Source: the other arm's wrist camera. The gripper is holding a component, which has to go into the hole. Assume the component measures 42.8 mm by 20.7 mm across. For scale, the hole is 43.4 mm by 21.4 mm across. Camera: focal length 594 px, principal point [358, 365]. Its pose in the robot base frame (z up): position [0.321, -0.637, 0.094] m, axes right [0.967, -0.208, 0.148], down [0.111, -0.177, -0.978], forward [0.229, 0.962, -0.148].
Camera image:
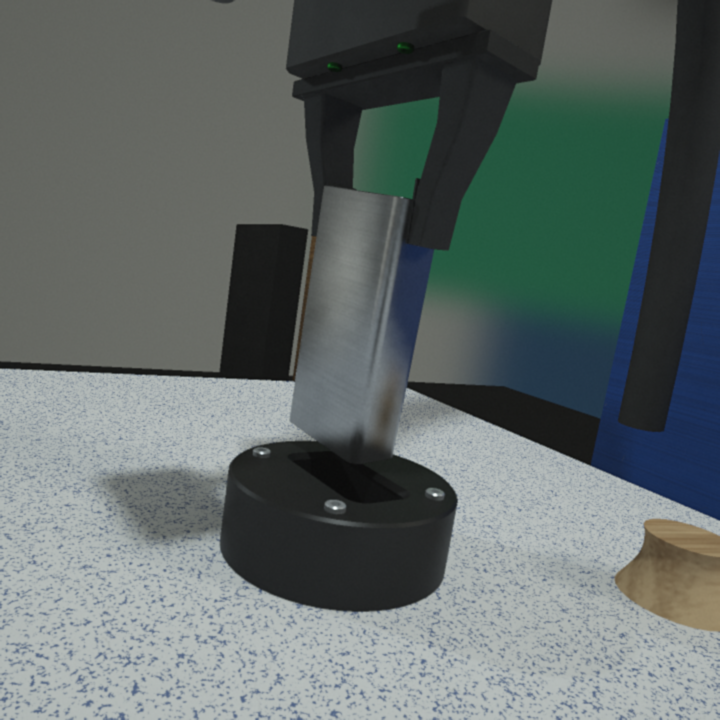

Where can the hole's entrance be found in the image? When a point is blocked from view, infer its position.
[346, 474]
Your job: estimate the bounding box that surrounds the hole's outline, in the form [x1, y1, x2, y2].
[288, 452, 410, 502]
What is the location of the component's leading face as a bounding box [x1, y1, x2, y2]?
[285, 414, 397, 466]
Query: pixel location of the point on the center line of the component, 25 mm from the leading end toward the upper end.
[350, 374]
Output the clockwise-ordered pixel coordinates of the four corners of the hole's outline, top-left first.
[288, 455], [337, 452], [410, 495], [356, 502]
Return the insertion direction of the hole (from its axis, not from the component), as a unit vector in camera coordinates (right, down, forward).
[-0.15, 0.98, 0.15]
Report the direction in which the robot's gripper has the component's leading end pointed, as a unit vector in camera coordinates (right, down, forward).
[-0.17, 0.95, 0.26]
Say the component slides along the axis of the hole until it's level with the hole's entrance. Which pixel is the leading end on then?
[336, 455]
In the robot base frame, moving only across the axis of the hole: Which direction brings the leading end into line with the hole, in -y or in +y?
-y
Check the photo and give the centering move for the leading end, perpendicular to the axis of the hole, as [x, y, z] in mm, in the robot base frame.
[-0.1, -20.1, 0.0]
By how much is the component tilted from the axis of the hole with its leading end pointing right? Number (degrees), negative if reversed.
-1
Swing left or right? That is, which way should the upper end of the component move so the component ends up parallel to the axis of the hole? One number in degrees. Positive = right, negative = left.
-1
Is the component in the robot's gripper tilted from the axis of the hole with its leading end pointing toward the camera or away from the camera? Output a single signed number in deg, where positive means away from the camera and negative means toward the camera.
6
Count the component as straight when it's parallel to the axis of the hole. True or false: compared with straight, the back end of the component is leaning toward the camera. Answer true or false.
true
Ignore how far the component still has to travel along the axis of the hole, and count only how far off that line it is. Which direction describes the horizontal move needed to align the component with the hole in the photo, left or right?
Right
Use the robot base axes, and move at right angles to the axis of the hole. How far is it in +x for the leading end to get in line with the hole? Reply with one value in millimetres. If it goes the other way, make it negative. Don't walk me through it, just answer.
0
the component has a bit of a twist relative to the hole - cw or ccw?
ccw
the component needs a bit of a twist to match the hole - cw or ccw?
cw
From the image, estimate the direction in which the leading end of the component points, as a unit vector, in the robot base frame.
[0.00, 0.11, -0.99]
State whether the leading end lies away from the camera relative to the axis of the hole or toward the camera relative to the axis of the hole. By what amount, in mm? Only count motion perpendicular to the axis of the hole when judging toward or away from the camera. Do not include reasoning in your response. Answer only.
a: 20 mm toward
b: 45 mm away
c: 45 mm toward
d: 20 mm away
d
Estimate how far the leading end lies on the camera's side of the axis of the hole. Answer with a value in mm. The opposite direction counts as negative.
-20
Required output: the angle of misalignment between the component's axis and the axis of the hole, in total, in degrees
6
